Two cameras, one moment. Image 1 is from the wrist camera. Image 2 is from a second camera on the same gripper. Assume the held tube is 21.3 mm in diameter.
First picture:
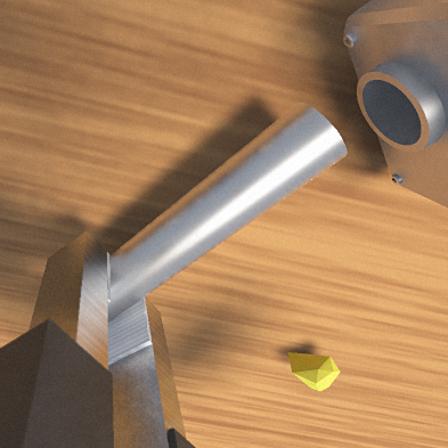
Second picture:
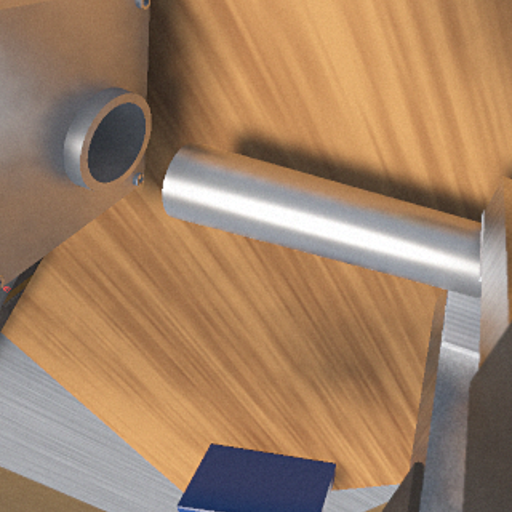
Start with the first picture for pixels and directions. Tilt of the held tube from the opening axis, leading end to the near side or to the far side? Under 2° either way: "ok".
Near side
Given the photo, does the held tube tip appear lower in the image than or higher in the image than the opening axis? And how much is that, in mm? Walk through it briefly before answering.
Leading end at (320, 130), opening at (389, 113)
Gap along the axis ≈ 15.5 mm
Pushed straight in, it lands at (377, 93)
Its miss has a component of 23.3 px toward the top of the picture
Scale that way ≈ 3.55 px/mm
Offset = 23.3 / 3.55 = 6.6 mm
Answer: 6.6 mm higher
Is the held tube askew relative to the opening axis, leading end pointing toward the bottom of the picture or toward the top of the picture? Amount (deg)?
5° up
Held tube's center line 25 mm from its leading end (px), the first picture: (245, 186)
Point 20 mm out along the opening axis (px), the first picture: (316, 158)
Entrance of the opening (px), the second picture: (118, 143)
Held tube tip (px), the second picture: (186, 180)
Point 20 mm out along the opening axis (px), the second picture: (200, 172)
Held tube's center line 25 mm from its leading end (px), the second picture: (279, 205)
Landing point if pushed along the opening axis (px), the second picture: (126, 158)
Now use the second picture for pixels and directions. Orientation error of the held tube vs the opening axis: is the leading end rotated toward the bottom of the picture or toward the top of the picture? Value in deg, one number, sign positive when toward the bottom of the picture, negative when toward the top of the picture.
5
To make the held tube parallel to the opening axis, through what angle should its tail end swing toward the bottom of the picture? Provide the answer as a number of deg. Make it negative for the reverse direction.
5
